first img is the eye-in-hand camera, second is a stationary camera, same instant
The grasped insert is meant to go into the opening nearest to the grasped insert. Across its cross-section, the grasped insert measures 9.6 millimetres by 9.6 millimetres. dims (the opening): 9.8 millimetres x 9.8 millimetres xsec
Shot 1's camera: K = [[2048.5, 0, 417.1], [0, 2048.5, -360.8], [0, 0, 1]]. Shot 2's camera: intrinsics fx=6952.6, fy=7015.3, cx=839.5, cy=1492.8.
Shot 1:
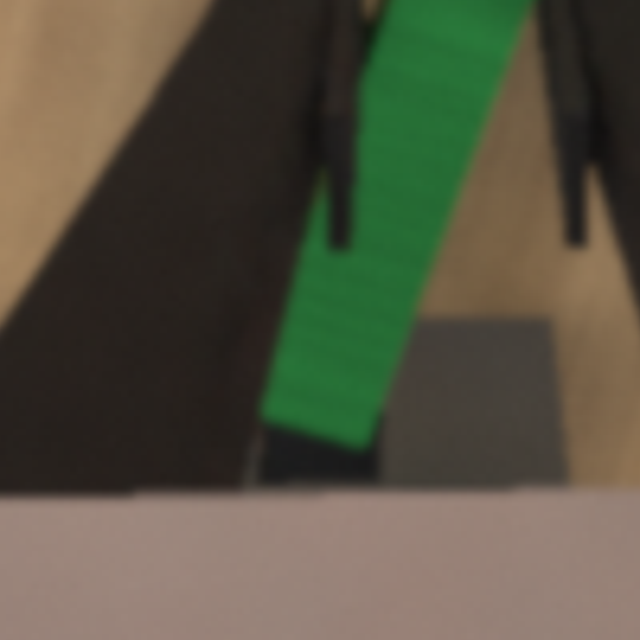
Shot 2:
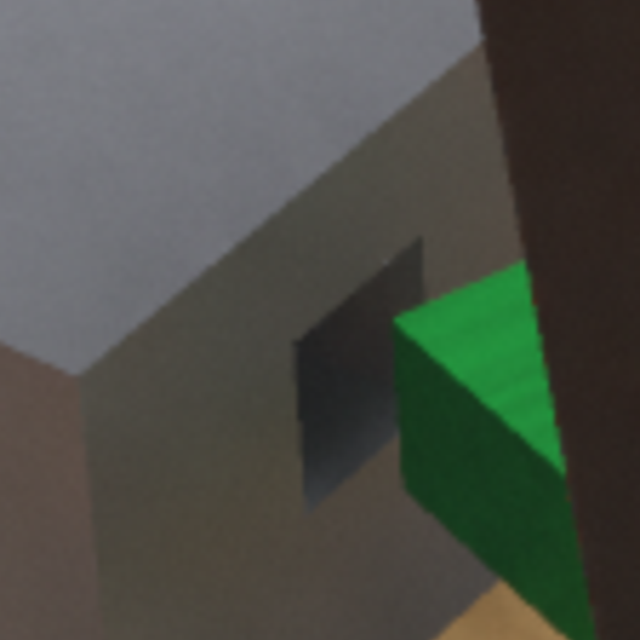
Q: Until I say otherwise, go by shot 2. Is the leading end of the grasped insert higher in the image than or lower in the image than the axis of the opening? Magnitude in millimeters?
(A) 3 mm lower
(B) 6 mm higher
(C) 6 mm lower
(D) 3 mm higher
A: D
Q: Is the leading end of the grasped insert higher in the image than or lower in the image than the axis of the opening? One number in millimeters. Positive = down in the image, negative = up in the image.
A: -3
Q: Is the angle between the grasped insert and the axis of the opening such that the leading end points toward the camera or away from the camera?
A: Away
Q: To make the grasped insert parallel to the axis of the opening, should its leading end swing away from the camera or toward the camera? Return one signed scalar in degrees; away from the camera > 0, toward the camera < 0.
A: -14
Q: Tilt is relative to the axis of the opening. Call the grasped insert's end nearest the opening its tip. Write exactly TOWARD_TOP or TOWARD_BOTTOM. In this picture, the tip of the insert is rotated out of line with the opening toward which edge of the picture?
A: TOWARD_TOP
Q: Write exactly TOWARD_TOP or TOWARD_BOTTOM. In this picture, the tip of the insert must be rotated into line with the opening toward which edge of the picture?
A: TOWARD_BOTTOM
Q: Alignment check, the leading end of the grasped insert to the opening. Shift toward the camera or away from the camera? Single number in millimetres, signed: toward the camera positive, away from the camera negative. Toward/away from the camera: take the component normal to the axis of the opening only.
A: -2
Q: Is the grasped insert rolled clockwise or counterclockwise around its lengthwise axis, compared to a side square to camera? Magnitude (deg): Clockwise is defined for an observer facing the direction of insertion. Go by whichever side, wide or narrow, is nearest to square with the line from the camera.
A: Clockwise, 35°
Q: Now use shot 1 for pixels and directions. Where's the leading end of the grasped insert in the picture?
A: (306, 400)
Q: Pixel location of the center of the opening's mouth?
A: (320, 445)
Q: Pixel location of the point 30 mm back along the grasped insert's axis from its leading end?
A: (430, 60)
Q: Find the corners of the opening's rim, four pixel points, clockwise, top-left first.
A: (263, 410), (383, 408), (380, 483), (253, 485)
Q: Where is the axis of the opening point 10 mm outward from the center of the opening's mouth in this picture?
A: (316, 333)
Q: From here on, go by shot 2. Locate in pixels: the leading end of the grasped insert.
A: (475, 359)
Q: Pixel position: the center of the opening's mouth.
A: (363, 375)
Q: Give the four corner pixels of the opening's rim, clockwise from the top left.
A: (292, 343), (421, 234), (431, 406), (305, 515)
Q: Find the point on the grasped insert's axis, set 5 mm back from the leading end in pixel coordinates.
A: (537, 413)
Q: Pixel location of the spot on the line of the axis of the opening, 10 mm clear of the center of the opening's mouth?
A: (537, 450)
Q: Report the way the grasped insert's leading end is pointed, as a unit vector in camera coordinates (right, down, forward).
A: [-0.59, -0.58, 0.56]
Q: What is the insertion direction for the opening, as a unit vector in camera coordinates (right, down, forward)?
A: [-0.83, -0.40, 0.39]
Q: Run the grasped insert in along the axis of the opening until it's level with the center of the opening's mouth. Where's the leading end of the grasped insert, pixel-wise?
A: (369, 313)
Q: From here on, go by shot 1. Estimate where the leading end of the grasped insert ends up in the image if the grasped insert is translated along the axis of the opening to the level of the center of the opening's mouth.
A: (308, 469)
